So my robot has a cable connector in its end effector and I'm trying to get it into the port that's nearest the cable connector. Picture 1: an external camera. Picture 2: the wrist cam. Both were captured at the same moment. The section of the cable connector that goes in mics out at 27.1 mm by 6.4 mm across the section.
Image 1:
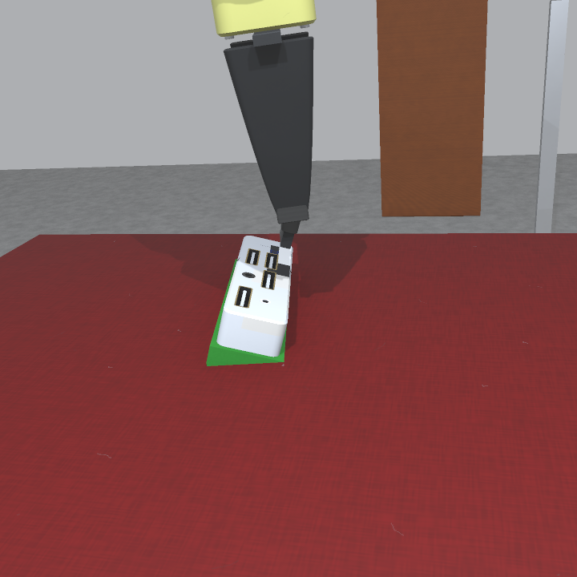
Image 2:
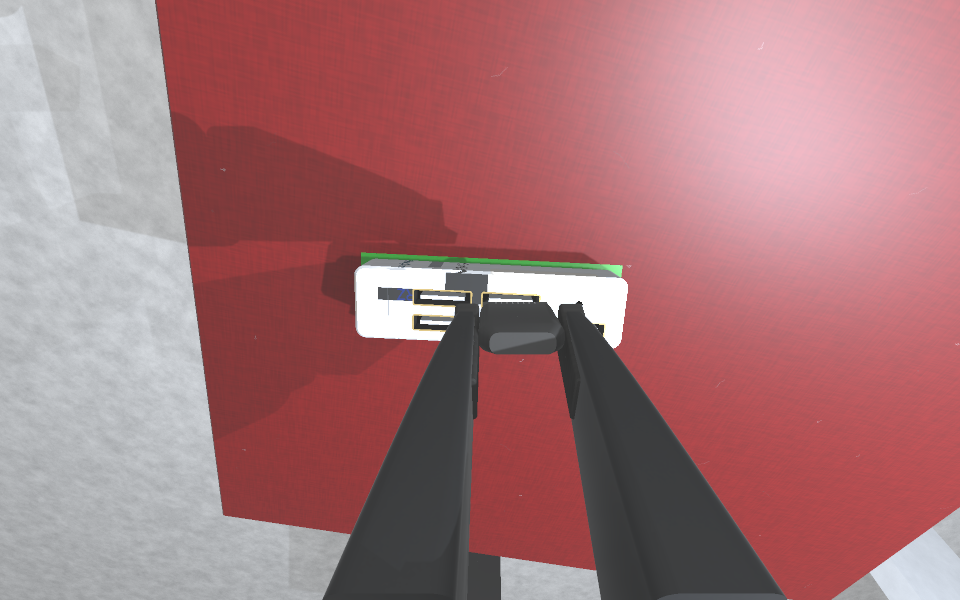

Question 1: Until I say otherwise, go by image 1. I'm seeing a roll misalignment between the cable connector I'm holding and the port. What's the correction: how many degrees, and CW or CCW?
2.9° CW
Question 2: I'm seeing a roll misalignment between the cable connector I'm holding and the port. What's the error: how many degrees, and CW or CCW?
2.9° CCW
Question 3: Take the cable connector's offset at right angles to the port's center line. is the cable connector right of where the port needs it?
yes
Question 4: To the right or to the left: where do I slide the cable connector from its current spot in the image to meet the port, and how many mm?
To the left, 4.1 mm
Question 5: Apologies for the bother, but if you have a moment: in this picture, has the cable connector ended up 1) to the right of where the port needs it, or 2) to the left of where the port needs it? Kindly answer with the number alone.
1
